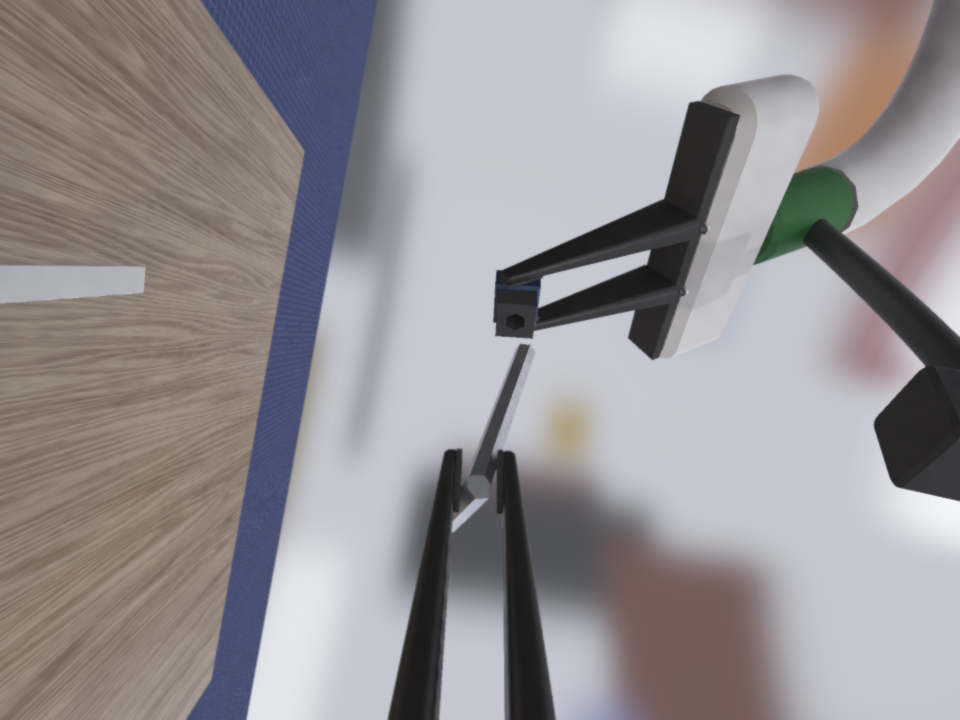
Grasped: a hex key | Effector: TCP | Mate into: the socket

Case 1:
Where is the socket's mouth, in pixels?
(515, 322)
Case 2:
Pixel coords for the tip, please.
(525, 350)
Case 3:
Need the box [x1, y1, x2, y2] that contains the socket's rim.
[506, 313, 525, 329]
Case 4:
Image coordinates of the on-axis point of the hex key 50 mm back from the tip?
(489, 451)
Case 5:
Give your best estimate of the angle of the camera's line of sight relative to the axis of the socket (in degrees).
37°
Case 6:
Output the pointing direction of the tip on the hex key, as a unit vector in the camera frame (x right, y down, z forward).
[0.29, -0.64, 0.71]
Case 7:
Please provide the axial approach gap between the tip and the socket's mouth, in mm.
17.8 mm
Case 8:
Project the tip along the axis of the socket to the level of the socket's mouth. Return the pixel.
(525, 322)
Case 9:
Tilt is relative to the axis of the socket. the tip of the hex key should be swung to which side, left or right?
left
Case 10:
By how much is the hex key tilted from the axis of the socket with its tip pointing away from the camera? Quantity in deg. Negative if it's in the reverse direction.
+1
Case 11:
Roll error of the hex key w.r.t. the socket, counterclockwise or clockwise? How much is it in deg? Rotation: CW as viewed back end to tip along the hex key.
Clockwise, 23°
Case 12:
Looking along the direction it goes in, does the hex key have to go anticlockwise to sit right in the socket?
Yes
